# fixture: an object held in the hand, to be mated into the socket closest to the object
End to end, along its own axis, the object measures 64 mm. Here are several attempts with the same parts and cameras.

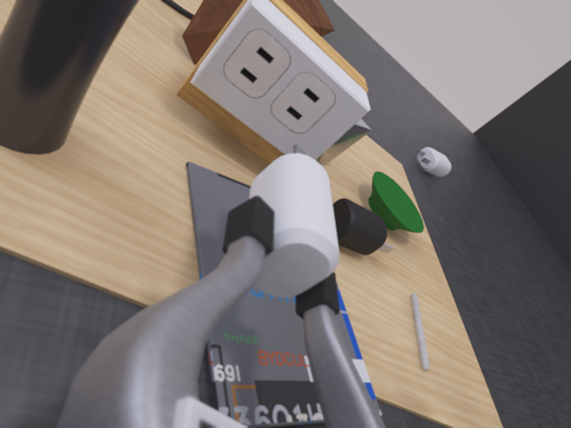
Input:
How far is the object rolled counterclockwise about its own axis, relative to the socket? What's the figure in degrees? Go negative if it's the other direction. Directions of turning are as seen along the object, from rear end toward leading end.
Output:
-3

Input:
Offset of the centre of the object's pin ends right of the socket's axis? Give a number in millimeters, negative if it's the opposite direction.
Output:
-5.0

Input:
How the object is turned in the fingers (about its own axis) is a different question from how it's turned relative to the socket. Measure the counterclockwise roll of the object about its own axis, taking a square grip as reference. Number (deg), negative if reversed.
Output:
10

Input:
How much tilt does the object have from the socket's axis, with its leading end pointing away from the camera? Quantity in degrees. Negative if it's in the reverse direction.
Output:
0

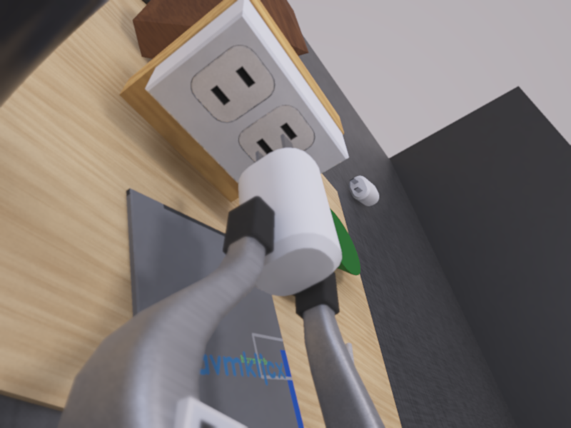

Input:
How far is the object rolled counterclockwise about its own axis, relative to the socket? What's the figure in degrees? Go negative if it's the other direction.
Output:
1

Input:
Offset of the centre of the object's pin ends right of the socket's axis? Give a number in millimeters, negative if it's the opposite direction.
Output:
-1.4

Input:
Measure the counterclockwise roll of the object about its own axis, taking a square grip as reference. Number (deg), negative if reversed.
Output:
0

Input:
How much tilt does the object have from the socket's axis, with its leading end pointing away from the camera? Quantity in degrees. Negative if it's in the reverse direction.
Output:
-5

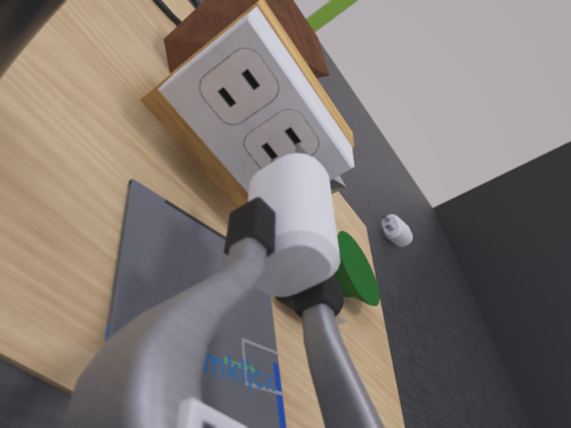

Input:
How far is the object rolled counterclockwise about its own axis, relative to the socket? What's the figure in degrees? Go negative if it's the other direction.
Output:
0

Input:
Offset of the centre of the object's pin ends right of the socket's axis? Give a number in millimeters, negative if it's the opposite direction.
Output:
4.2

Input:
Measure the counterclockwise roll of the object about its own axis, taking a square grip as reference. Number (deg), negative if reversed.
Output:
0

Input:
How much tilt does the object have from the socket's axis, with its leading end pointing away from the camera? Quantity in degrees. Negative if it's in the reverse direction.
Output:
-6

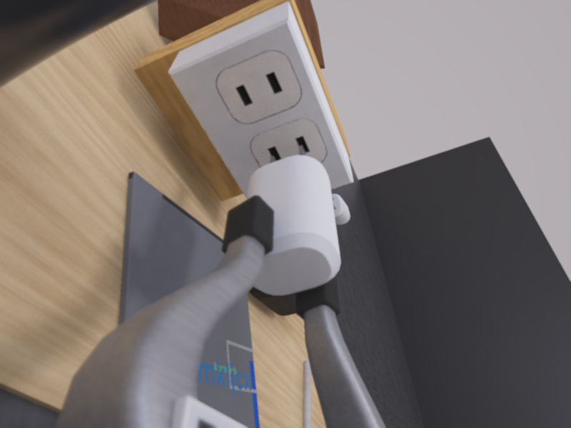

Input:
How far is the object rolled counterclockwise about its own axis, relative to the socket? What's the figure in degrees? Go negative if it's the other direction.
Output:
0

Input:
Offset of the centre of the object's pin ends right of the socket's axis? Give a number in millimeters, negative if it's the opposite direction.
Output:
0.0

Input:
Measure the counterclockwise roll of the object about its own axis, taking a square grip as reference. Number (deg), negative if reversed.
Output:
-13

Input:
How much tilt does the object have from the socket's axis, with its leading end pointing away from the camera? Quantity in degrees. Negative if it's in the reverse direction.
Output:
0

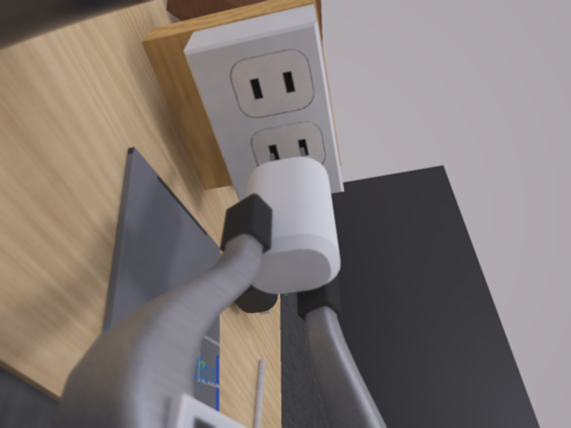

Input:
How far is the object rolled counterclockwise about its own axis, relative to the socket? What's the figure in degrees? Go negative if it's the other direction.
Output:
0

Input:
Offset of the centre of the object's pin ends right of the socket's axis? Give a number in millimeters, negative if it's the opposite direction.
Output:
-0.2

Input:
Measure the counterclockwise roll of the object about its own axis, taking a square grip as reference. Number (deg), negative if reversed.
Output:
-24

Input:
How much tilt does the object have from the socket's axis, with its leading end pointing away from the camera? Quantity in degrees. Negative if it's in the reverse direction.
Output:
0

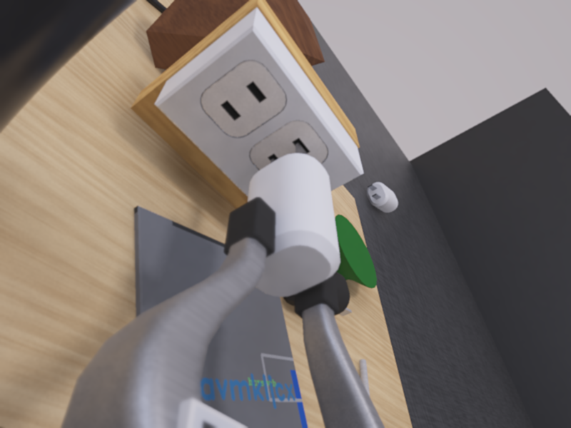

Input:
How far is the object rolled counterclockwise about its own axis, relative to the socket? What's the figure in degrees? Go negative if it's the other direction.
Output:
0

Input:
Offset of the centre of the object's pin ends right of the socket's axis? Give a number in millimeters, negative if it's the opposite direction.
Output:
0.0

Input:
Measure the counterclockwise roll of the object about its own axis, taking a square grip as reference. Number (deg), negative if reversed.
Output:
0

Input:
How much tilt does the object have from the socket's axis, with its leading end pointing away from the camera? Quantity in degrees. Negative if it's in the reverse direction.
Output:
0

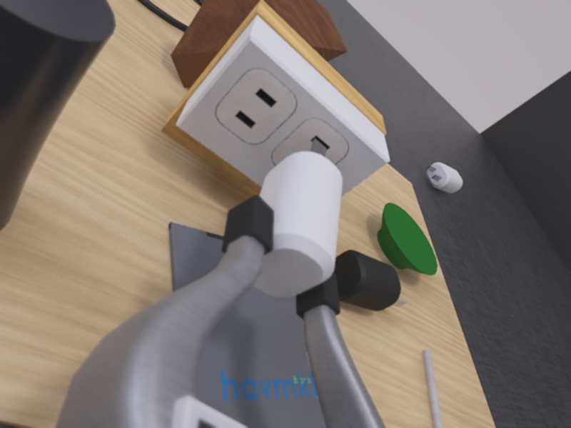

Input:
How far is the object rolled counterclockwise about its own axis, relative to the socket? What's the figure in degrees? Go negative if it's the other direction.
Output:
0

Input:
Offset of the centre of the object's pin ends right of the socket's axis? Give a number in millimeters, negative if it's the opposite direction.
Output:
-0.4

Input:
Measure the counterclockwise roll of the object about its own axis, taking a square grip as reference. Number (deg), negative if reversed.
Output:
12

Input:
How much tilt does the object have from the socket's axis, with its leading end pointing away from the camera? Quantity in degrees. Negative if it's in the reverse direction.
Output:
-2

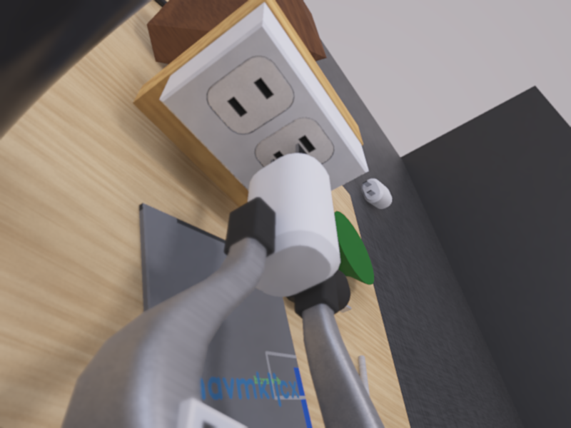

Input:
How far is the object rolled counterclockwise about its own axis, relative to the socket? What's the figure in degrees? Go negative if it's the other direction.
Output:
1

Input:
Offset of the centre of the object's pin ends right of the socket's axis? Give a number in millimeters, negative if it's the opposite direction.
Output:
-2.4

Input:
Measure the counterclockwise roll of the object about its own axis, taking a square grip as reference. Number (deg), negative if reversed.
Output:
0

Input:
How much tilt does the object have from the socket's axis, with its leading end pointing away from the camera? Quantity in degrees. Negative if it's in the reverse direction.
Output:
1
